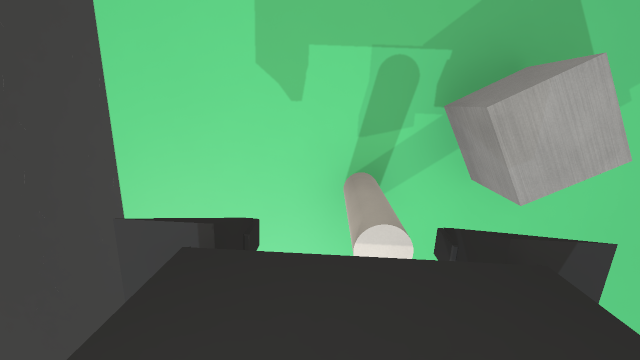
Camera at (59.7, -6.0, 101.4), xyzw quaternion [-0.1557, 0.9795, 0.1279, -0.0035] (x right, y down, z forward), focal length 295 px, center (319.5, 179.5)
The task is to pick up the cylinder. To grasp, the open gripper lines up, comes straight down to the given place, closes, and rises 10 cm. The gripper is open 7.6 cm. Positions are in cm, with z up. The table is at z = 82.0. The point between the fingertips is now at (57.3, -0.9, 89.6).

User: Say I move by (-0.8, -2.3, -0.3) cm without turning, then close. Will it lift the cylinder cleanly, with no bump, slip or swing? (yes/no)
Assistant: no
